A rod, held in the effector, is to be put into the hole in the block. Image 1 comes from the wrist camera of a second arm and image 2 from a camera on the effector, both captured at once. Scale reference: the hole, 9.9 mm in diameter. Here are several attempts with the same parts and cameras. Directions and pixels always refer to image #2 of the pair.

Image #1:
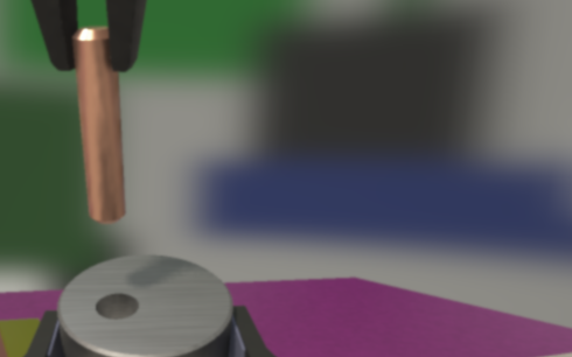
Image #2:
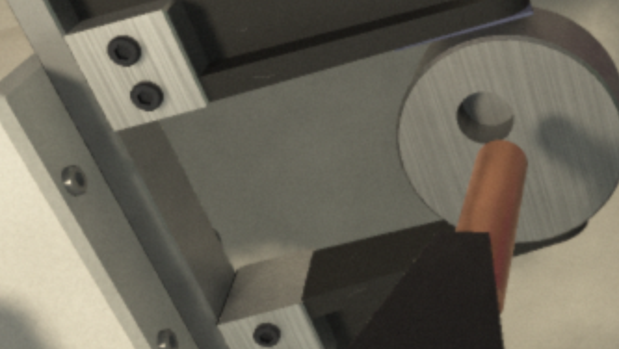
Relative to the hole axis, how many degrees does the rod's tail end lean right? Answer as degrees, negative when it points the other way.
-0.7

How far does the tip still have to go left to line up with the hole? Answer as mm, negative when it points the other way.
+4

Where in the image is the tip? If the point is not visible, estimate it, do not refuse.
(502, 159)

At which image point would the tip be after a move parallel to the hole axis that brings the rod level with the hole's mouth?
(513, 105)

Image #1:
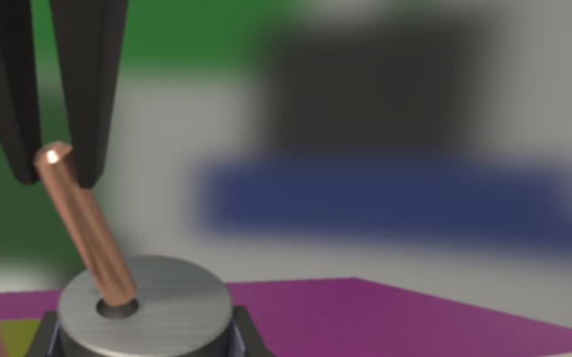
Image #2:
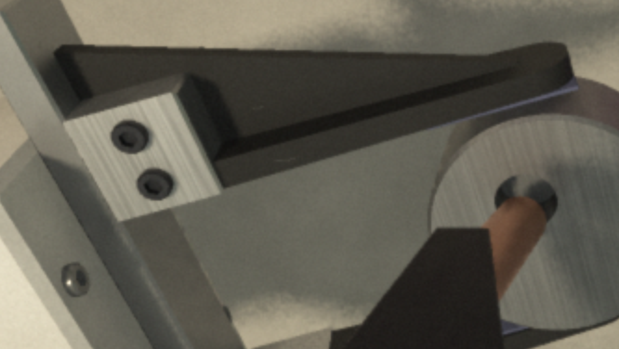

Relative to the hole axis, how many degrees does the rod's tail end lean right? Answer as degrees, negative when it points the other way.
-8.9

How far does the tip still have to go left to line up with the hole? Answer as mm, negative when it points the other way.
0

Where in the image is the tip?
(522, 219)

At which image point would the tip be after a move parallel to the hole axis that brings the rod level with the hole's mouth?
(523, 210)

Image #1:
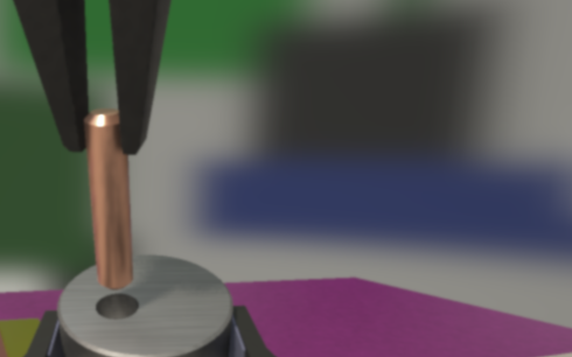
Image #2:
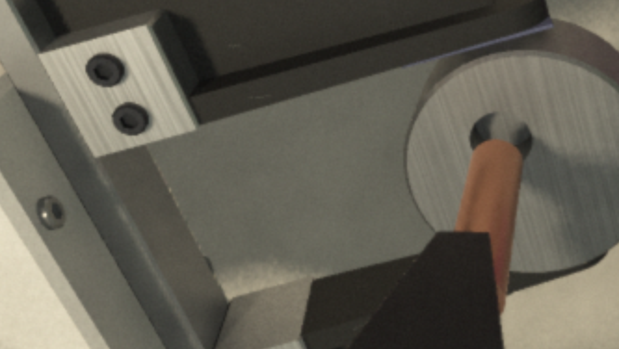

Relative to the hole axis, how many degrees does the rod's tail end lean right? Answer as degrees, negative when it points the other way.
0.0

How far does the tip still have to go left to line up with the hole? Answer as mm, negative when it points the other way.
0

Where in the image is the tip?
(497, 158)

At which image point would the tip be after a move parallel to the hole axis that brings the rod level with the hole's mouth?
(501, 140)

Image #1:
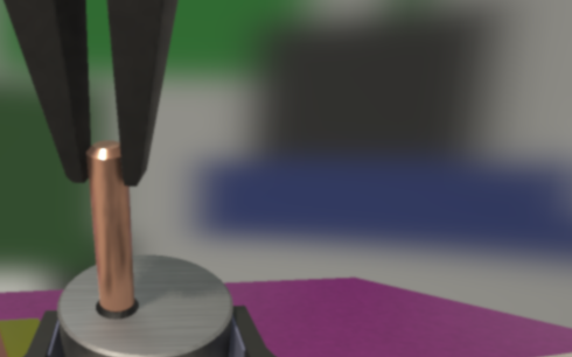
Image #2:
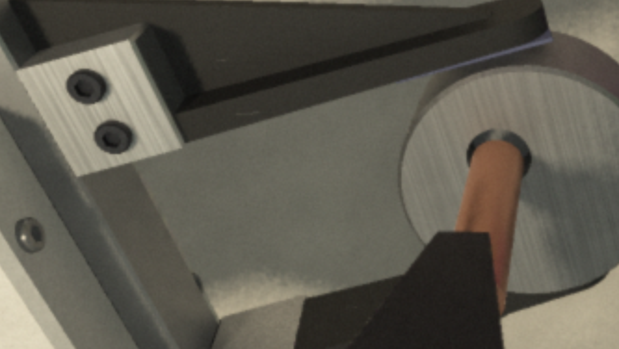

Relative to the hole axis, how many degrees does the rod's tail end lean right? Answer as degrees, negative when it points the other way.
-0.2

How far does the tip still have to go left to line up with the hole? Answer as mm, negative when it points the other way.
0

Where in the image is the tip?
(498, 159)

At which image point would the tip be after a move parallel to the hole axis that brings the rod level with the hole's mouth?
(498, 158)
